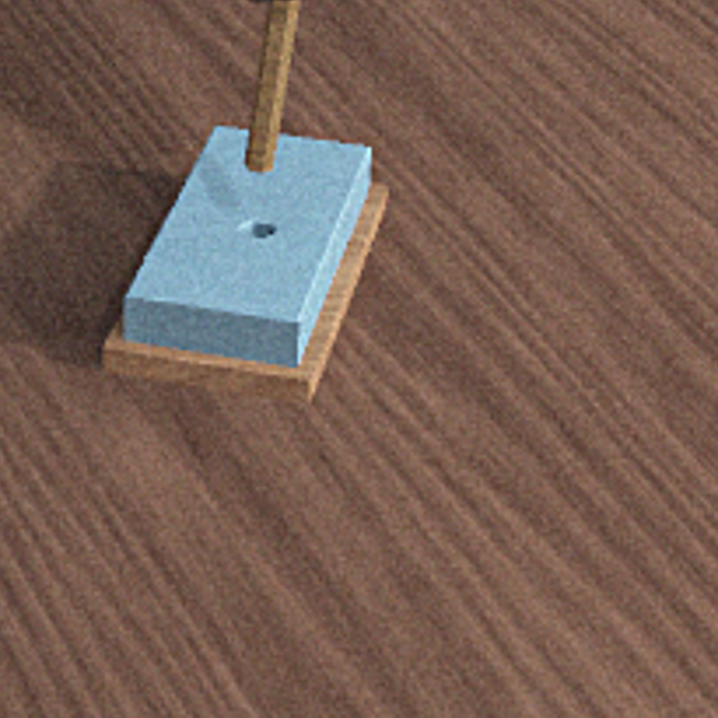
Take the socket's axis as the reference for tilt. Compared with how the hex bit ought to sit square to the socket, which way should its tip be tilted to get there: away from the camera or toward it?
Away from the camera
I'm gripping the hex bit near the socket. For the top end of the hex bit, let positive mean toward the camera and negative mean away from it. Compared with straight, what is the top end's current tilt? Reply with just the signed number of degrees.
-7
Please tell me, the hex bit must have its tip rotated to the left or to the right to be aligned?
To the right.
